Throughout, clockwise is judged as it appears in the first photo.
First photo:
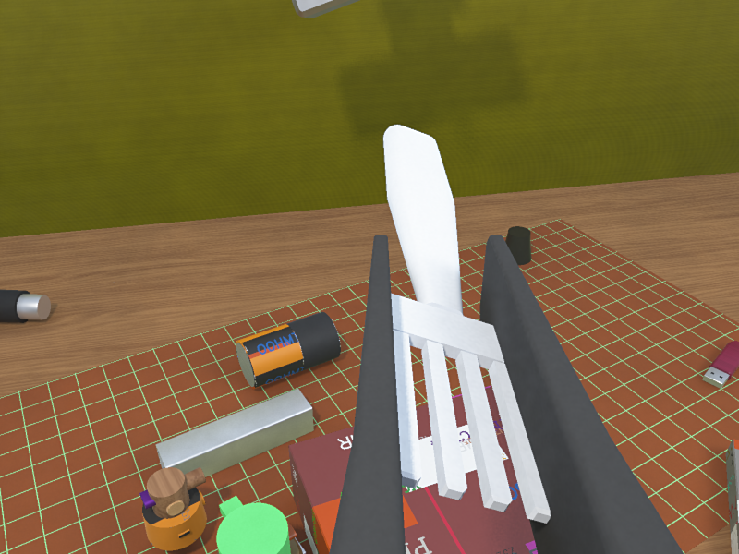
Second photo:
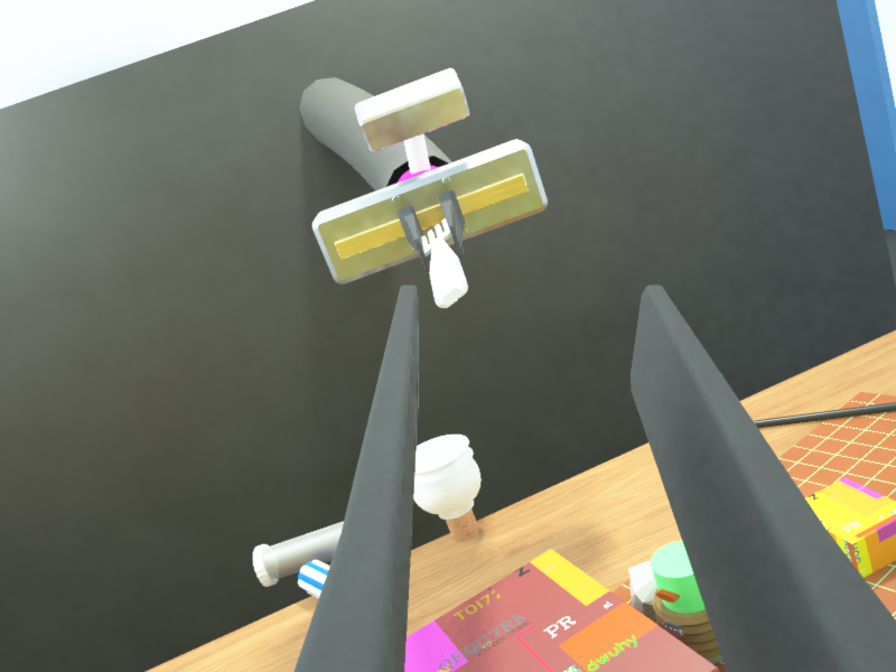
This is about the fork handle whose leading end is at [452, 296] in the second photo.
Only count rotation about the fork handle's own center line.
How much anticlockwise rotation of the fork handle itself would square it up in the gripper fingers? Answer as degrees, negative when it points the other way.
20
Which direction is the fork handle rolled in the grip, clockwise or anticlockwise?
clockwise
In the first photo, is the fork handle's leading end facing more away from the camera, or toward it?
away
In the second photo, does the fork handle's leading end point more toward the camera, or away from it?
toward
